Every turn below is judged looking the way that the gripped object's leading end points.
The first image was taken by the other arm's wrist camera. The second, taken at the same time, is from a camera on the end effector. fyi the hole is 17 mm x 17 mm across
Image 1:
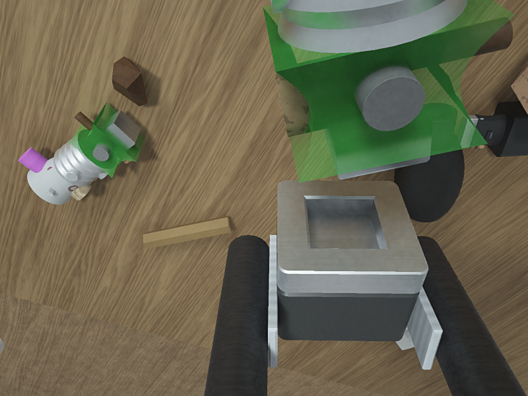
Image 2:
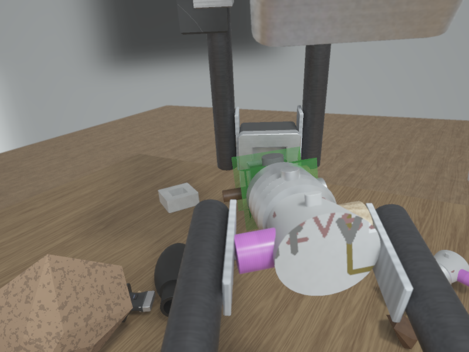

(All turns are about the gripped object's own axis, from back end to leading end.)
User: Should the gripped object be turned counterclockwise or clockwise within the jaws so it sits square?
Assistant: clockwise

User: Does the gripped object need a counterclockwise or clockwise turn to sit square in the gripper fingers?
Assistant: clockwise
